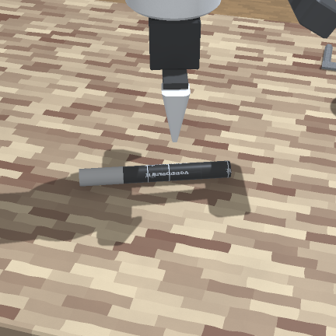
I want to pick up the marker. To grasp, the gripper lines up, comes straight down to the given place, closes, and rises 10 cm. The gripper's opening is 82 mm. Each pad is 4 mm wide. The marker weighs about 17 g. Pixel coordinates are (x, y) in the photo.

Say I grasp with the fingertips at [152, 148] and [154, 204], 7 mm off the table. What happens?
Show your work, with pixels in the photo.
Way in: clear.
The fingers overlap it by 10 mm from their tips.
Width at the pads: 15 mm
Once gripped, the pads press on it head-on.
Weight: about 17 g
Center of mass: [155, 173], 1 mm horizontally from the middle of where it's gripped
The pads can hold that.
Answer: It's held firmly, and lifts cleanly.
